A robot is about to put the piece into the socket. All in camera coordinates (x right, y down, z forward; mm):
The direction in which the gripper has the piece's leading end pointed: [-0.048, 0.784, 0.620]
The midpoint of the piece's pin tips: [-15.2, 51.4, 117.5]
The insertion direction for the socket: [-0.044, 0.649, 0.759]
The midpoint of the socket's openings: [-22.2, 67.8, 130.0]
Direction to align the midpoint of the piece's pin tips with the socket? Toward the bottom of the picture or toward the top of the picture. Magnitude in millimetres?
4.3 mm down
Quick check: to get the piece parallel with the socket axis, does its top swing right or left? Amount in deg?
0°
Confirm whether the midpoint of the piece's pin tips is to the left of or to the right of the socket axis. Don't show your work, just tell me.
Right
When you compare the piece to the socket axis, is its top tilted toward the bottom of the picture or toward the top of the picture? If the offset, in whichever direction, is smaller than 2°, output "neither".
Up
